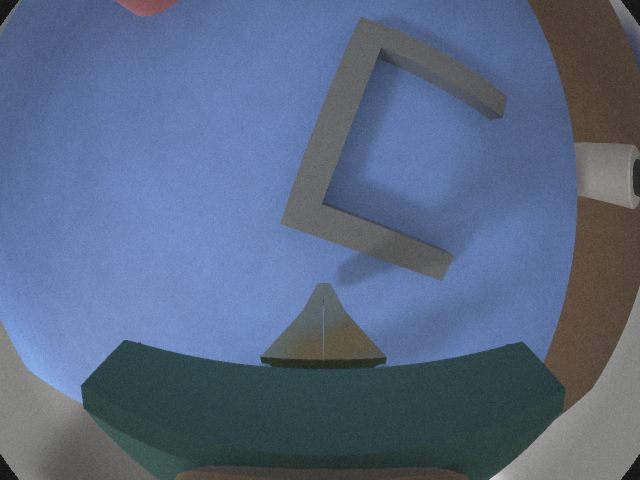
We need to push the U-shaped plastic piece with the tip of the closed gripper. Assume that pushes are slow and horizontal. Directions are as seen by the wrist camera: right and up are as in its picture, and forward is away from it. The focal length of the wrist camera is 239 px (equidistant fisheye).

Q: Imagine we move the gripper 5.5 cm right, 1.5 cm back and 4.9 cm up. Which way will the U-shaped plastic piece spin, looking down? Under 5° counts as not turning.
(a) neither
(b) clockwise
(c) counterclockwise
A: c
